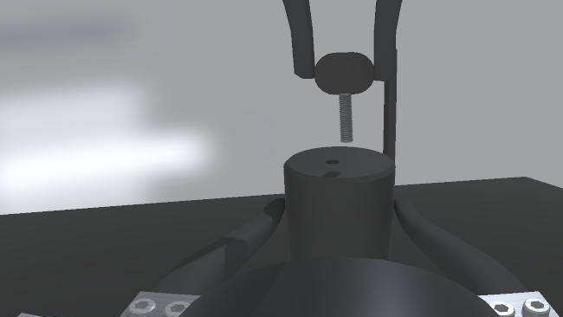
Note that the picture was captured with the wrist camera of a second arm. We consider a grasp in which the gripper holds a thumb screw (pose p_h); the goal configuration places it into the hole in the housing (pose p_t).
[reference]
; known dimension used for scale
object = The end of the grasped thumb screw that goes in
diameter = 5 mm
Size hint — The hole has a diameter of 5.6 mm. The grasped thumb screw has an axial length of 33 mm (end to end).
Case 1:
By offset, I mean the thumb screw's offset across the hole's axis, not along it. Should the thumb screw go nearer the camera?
No
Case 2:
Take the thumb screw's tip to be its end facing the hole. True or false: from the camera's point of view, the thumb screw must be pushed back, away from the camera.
True
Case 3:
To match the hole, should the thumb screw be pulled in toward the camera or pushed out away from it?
Pushed out
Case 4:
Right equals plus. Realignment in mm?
-5.5 mm
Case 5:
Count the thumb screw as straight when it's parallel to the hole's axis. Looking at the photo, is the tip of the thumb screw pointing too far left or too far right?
It's pointing too far right.
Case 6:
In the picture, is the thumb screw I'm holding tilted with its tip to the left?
No
